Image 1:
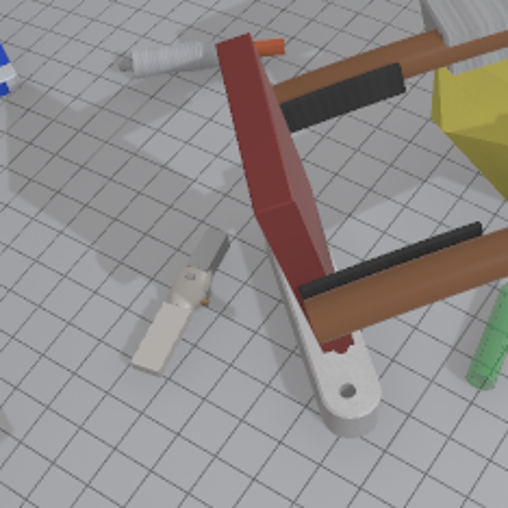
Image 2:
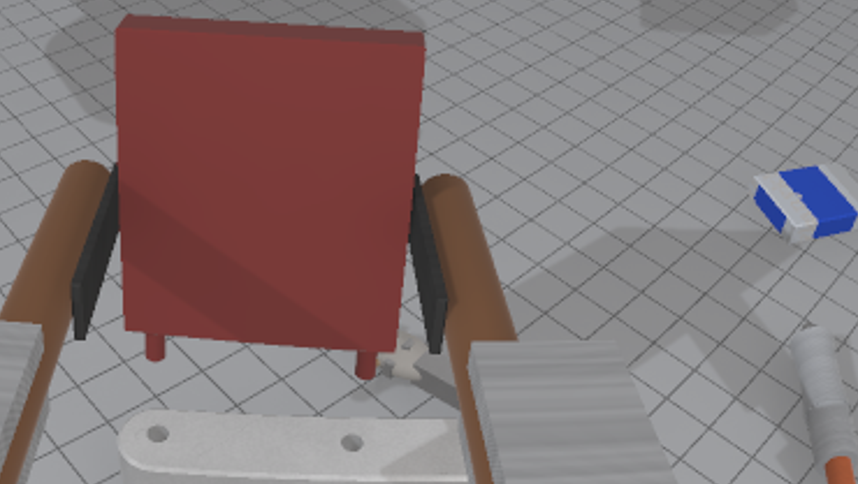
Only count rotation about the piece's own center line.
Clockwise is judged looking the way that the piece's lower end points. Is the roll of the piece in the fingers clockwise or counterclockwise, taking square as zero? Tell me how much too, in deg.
clockwise, 4°

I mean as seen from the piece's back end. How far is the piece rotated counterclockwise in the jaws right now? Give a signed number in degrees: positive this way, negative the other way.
-4
